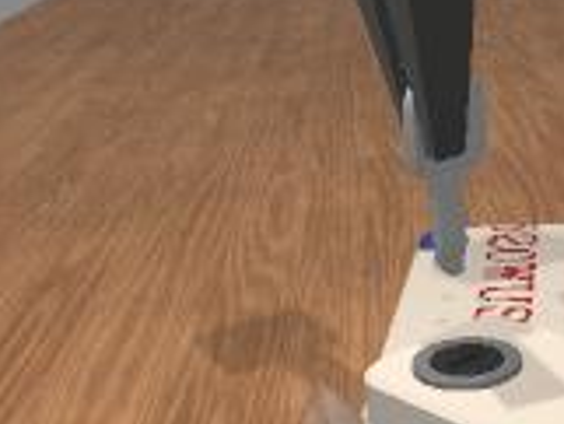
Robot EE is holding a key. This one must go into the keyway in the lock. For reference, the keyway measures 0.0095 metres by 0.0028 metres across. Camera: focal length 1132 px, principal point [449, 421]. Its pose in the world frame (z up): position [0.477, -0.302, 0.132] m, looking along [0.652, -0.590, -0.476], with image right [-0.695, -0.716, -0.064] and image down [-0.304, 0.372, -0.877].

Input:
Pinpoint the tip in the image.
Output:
[455, 273]
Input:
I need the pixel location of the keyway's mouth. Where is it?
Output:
[466, 359]
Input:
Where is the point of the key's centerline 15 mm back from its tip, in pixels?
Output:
[451, 202]
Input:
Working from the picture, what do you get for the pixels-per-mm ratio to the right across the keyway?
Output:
5.1
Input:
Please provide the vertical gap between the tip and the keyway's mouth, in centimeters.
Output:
1.0
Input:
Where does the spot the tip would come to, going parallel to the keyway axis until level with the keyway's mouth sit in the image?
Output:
[458, 318]
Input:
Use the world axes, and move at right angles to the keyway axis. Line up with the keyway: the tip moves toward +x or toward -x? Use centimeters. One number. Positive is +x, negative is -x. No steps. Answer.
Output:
-1.6
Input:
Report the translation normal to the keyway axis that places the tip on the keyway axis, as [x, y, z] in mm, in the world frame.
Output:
[-15.7, 13.4, 0.0]
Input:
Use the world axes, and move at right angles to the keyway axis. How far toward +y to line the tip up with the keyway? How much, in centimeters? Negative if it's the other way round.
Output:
1.3
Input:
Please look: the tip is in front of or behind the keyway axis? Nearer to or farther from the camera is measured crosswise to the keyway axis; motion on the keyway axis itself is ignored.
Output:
behind
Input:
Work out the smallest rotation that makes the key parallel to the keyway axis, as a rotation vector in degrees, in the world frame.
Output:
[0, 0, 0]
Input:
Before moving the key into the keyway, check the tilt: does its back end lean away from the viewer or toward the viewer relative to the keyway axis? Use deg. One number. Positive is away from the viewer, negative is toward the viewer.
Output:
0
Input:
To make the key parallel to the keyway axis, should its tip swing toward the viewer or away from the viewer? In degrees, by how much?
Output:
0 degrees
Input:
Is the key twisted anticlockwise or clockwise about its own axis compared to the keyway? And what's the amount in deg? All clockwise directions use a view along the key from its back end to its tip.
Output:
Unclear from this view: probably between 13 degrees clockwise and 25 degrees anticlockwise. A closer look or another angle would help.
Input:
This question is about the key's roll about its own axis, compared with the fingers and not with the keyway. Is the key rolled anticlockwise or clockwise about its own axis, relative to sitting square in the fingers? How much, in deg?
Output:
Hard to tell from this view: probably between 9 degrees anticlockwise and 47 degrees anticlockwise. I'd look again from closer, or from another side.
